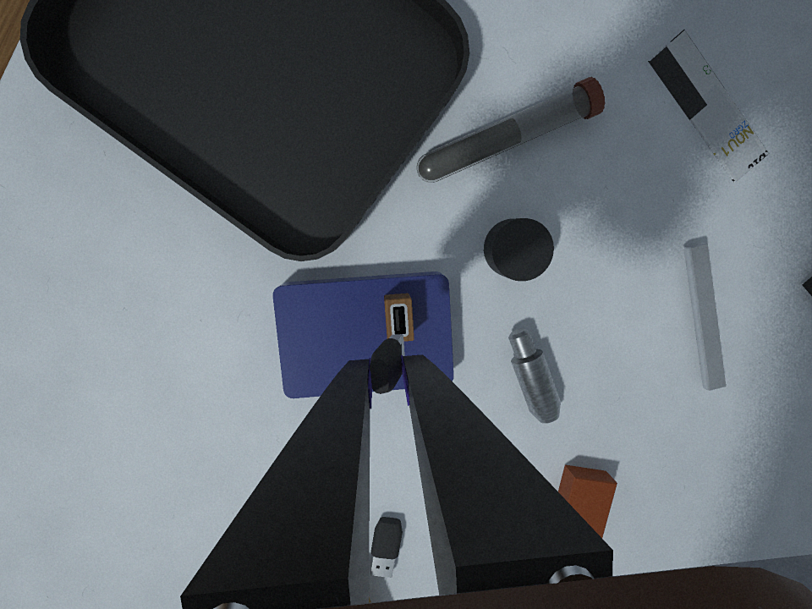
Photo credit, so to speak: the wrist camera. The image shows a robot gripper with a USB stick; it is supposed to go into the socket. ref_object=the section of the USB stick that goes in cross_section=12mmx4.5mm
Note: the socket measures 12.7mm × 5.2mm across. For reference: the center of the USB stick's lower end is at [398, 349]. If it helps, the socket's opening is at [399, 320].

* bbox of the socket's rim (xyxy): [392, 306, 406, 334]
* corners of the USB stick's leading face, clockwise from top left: [391, 334], [403, 334], [405, 364], [394, 364]
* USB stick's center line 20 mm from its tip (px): [387, 365]
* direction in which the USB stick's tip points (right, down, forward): [0.17, -0.18, 0.97]
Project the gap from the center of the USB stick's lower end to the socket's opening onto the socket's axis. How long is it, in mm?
Can't tell exactly from nearly end-on: about 29 to 52 mm. A look from the side would settle it.
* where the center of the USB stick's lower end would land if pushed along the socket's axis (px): [395, 331]
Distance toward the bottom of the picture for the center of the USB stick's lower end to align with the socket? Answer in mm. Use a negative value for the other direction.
-4.8
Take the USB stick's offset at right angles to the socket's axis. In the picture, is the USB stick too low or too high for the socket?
It's too low in the picture.
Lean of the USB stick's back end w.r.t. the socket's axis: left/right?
left
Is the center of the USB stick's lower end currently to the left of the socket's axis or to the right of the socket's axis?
left
